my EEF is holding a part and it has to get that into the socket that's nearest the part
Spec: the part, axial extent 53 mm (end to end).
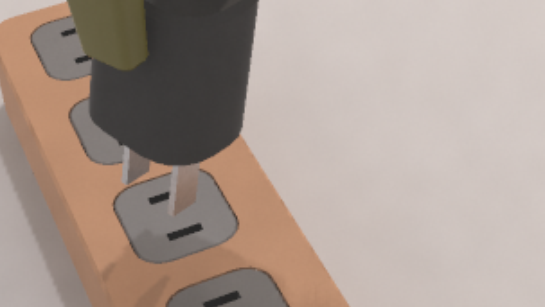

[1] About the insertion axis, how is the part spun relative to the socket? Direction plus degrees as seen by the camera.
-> CCW 28°
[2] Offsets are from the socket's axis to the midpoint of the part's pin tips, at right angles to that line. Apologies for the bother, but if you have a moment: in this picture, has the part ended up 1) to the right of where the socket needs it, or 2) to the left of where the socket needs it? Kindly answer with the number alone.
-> 2
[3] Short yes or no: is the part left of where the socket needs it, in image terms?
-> Yes
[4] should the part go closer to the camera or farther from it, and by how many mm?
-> farther from the camera, 5.1 mm
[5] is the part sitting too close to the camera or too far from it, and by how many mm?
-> too close to the camera, 5.1 mm
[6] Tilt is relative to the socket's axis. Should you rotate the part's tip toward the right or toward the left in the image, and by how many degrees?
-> Toward the right, 12°
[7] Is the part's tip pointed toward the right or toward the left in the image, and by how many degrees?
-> Toward the left, 12°
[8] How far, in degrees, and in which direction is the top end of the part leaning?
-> 12° to the right
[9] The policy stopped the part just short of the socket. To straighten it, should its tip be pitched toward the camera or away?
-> Its tip should be pitched toward the camera.
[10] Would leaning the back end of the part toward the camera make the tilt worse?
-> Yes
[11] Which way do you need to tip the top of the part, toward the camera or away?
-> away
